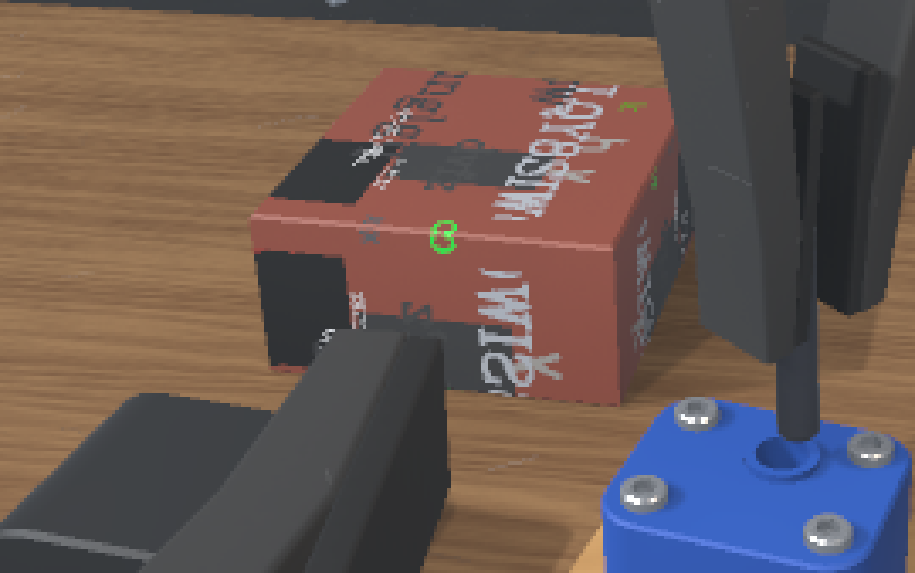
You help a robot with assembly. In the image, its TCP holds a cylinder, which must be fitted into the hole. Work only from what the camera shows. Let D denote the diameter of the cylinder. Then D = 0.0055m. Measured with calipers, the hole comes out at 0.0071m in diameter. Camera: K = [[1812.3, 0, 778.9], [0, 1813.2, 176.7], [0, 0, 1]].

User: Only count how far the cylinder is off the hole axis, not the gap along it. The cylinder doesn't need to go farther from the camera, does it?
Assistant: Yes, it does.
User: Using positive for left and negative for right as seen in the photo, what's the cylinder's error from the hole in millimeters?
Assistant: -2.0 mm
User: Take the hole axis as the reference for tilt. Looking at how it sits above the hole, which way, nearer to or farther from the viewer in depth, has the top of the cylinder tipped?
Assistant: Away from the viewer
